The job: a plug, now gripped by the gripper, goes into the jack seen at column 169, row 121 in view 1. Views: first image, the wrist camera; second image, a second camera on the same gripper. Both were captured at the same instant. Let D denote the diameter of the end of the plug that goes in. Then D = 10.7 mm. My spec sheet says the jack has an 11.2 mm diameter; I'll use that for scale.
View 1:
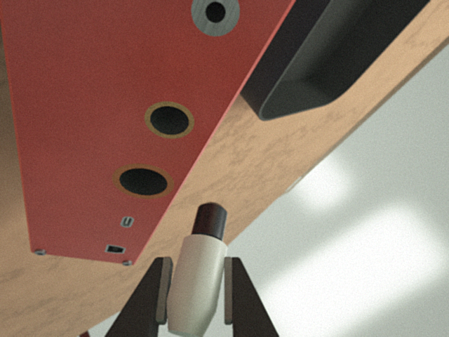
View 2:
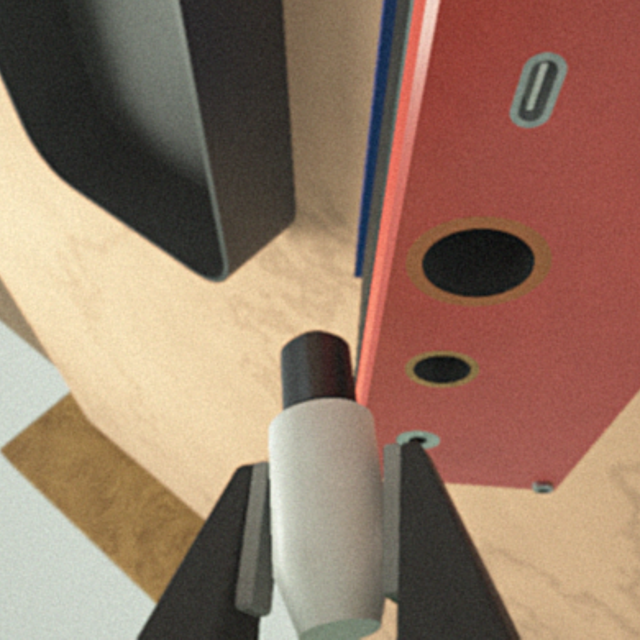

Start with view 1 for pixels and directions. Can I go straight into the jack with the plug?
Not yet. Tilt the plug's back end 11° to the right, pivoting on its tip. Move the plug 15.2 mm to the left and 29.7 mm toward the viewer. Then push it straight in.
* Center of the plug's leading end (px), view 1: [213, 207]
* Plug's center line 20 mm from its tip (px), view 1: [201, 262]
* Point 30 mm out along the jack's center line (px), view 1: [157, 211]
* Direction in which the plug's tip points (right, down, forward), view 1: [0.17, -0.77, 0.61]
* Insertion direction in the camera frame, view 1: [-0.03, -0.78, 0.62]
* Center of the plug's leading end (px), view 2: [314, 344]
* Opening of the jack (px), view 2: [442, 369]
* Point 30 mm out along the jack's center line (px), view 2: [444, 531]
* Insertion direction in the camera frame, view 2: [0.03, -0.77, 0.64]
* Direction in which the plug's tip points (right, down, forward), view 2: [-0.15, -0.72, 0.68]
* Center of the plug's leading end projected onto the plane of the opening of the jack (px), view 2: [321, 287]
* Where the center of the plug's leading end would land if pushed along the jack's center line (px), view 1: [213, 182]
